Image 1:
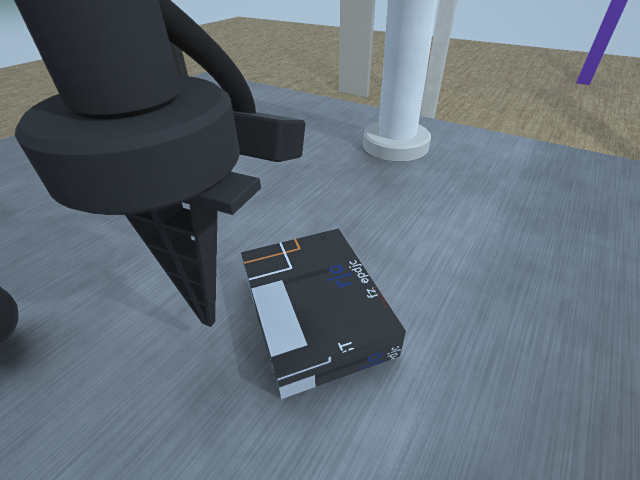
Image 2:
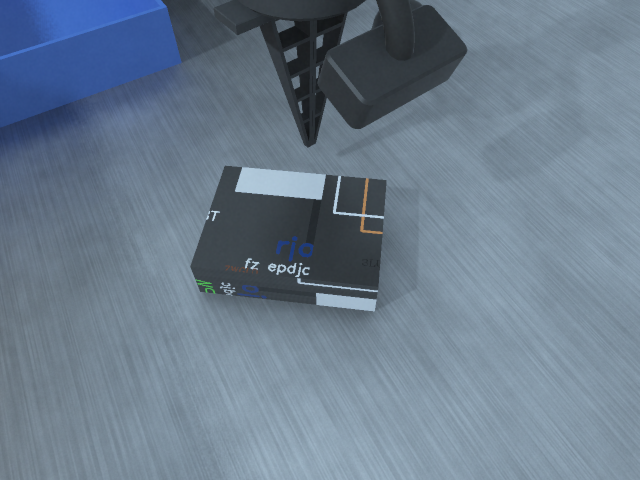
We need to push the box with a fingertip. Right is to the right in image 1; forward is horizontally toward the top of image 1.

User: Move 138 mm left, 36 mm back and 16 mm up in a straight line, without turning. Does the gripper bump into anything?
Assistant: No
